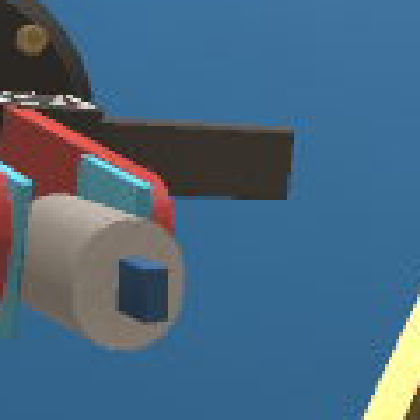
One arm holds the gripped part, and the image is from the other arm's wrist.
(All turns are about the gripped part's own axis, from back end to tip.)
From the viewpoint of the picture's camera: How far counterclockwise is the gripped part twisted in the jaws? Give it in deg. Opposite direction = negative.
5
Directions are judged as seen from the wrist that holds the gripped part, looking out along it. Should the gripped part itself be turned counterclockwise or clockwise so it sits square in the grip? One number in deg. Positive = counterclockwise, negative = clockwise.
5
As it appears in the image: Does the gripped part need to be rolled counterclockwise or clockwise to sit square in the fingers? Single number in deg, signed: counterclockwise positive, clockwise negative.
-5
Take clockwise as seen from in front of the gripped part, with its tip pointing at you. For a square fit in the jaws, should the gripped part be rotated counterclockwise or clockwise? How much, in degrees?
clockwise, 5°
